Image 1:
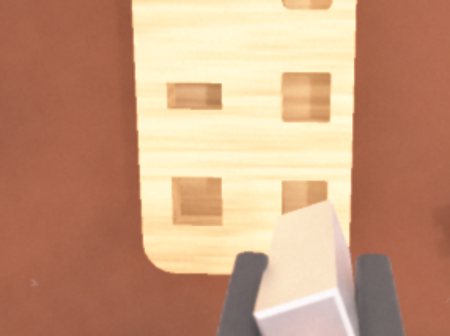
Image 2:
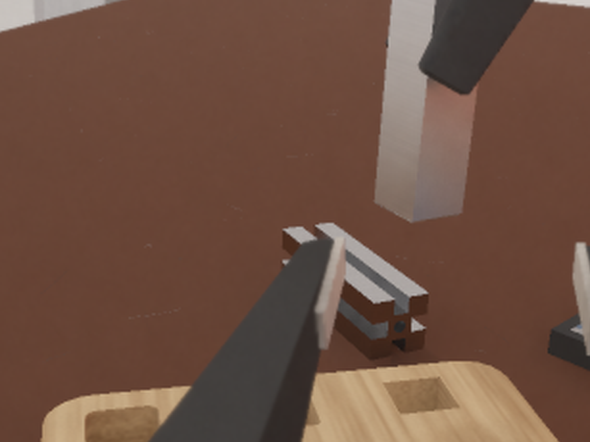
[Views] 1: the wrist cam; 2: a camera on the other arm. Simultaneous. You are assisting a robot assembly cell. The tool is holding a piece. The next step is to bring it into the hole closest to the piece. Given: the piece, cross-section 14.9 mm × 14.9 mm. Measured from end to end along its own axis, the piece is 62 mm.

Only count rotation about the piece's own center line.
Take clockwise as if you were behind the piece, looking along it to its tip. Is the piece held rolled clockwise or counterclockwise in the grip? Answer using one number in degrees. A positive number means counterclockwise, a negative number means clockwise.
20
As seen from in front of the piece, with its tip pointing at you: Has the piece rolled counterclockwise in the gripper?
No
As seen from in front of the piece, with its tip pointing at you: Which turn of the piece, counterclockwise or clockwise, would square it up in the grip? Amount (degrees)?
Counterclockwise, 20 degrees
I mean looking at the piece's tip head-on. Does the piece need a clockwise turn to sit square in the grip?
No
